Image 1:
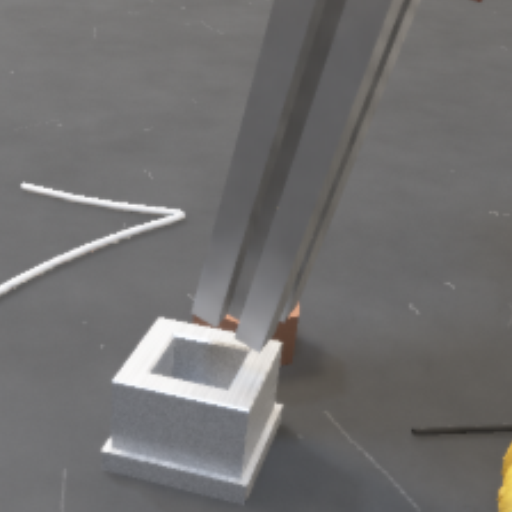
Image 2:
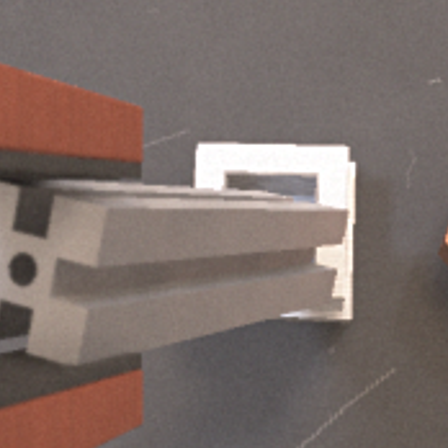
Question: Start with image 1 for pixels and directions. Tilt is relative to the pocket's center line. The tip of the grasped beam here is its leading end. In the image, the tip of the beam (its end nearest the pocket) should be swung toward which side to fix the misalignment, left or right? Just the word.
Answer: right

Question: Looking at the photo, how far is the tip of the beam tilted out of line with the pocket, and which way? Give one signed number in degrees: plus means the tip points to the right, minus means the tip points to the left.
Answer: -8°

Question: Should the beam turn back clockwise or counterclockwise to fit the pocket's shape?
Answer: counterclockwise

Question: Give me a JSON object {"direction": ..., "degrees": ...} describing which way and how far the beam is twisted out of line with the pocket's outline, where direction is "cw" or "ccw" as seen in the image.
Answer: {"direction": "cw", "degrees": 12}

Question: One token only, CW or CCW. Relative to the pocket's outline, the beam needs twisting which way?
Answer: CCW

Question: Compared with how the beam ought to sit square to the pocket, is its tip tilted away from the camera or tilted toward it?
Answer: Away from the camera

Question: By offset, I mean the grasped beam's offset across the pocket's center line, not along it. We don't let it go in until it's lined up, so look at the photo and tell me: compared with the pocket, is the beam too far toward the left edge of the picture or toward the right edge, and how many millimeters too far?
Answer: Toward the right edge, 10 mm

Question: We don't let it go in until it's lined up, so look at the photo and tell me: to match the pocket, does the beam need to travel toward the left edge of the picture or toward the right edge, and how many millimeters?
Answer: Toward the left edge, 10 mm

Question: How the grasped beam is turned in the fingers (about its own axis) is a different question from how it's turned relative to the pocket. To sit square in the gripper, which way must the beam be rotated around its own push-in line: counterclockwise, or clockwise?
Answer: It must be rotated counterclockwise, by 12 degrees.

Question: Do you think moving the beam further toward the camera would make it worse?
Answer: No
